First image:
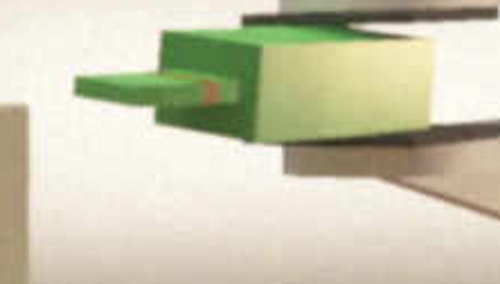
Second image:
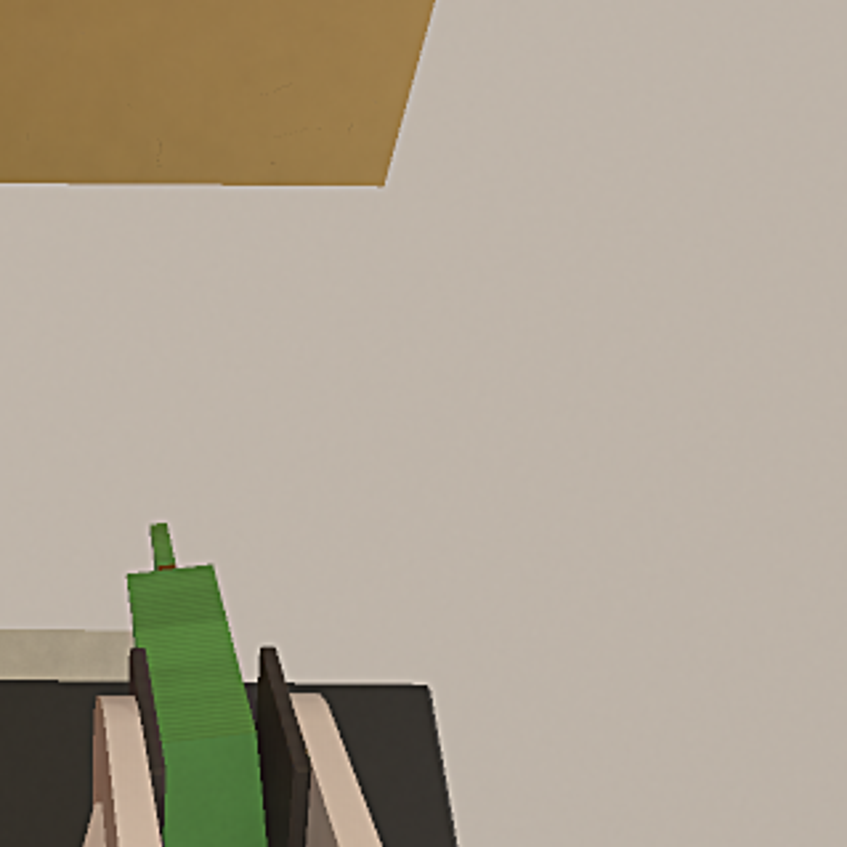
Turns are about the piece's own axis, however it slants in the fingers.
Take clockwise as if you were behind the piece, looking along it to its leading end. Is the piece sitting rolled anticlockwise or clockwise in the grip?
Anticlockwise
